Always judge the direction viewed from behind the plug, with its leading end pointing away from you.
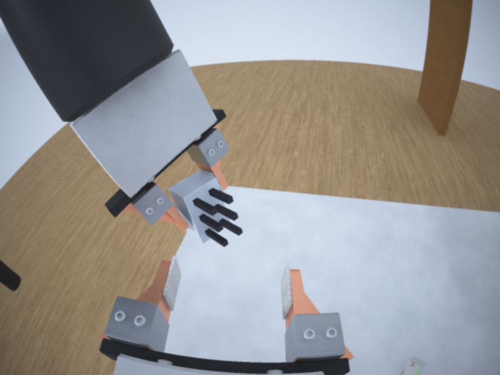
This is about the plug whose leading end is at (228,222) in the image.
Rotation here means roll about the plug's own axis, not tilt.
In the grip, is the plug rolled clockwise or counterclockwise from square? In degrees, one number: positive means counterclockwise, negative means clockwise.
14
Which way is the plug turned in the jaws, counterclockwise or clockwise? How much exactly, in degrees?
counterclockwise, 14 degrees
